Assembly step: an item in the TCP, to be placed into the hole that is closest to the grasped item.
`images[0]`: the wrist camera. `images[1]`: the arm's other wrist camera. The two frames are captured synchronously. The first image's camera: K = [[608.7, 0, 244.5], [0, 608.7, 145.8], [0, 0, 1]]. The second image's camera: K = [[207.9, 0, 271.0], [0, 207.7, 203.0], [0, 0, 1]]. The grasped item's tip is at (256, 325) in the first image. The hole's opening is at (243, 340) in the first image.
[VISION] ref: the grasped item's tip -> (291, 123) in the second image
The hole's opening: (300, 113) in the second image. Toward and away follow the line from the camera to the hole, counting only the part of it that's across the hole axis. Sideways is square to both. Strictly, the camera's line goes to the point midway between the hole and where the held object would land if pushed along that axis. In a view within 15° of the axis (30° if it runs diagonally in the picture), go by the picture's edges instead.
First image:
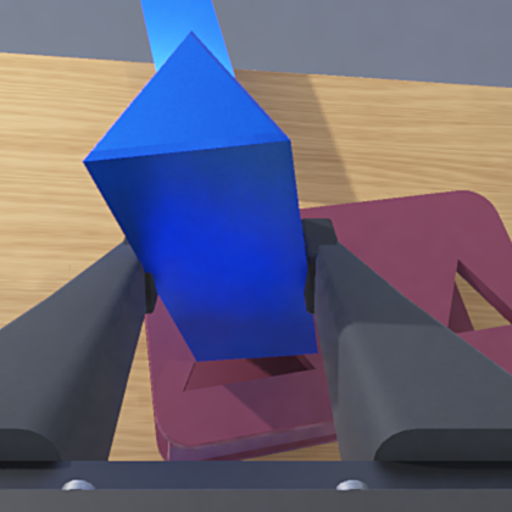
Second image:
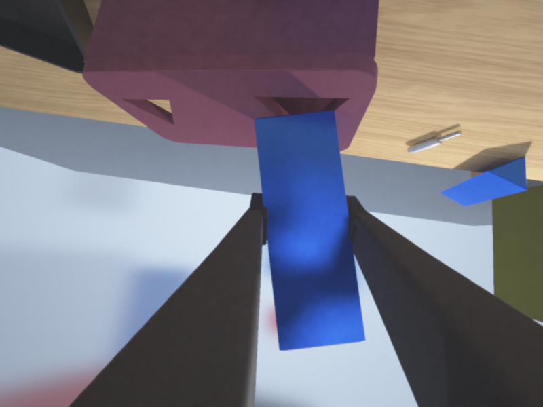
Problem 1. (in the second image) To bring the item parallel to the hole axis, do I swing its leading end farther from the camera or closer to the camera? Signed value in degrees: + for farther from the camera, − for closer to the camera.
6
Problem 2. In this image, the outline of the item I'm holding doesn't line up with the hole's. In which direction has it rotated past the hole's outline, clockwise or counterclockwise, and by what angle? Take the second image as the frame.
Clockwise, 10°.
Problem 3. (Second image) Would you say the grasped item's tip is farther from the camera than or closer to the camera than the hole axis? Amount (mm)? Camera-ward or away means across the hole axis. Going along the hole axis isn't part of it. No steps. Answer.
farther, 3.9 mm
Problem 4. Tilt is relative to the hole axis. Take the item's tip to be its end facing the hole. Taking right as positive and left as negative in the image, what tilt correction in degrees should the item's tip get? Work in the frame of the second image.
14°
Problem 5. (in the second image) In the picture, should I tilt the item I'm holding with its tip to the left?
No
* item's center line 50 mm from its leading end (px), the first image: (232, 250)
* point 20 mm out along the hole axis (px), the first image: (250, 320)
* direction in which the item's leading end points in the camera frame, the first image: [0.14, 0.62, 0.77]
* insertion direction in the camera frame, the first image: [-0.11, 0.56, 0.82]
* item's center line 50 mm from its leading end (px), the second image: (303, 217)
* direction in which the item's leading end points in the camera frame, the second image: [-0.11, -0.99, 0.06]
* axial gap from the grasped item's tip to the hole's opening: 3.5 mm
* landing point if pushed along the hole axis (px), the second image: (292, 117)
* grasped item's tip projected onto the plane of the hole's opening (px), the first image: (254, 328)
